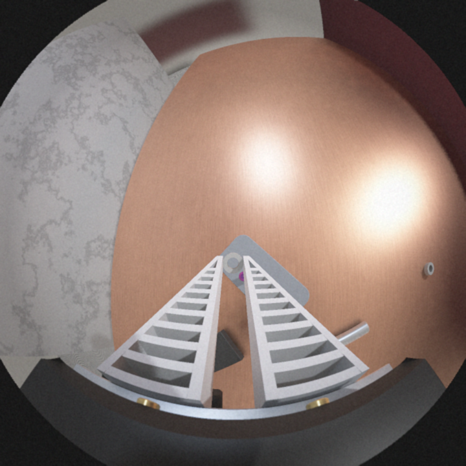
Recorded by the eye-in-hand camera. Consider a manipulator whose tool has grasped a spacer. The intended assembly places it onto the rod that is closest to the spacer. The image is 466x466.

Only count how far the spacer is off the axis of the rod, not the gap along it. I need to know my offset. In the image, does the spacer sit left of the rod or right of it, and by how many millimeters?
Left of it, 5.0 mm
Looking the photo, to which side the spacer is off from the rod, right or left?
Left
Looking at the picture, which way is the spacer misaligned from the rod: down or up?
Up
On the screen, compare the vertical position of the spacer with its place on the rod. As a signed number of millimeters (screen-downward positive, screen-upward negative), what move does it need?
+10.8 mm
